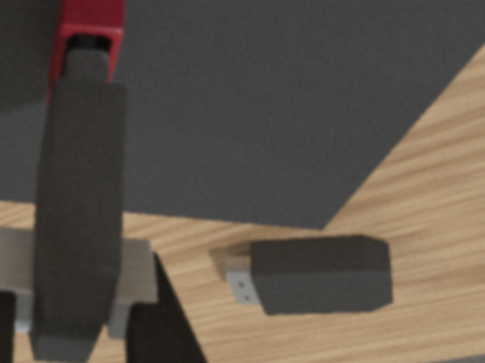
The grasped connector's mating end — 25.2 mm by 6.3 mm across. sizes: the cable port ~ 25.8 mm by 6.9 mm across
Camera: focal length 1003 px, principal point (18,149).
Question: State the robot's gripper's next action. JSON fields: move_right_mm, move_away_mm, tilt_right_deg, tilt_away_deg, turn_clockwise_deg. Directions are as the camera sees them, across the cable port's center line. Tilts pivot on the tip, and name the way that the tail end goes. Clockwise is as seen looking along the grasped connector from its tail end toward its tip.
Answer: {"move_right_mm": 0.1, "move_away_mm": 0.1, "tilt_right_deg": 0, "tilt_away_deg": 0, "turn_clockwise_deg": 0}
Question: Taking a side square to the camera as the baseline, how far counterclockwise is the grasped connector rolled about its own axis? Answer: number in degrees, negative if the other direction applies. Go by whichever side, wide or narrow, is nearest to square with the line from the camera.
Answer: -5
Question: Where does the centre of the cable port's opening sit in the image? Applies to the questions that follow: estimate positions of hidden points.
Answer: (81,77)
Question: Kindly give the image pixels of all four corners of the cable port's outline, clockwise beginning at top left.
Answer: (68,31), (114,35), (93,118), (53,114)
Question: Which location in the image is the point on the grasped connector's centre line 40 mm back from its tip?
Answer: (67,336)
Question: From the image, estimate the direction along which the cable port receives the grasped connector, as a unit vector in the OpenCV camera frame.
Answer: [0.07, -0.89, 0.45]
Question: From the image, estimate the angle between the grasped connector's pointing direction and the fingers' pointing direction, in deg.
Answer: 31 degrees
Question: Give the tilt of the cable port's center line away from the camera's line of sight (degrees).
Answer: 59 degrees
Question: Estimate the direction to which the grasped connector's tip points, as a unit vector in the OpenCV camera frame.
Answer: [0.07, -0.89, 0.45]
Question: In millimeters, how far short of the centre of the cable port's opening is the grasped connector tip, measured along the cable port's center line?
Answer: 2.6 mm
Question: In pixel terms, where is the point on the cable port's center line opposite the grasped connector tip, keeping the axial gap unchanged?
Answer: (81,91)
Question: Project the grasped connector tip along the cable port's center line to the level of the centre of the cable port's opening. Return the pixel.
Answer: (81,77)
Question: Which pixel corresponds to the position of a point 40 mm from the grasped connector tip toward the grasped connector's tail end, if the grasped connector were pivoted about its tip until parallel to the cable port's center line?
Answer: (67,336)
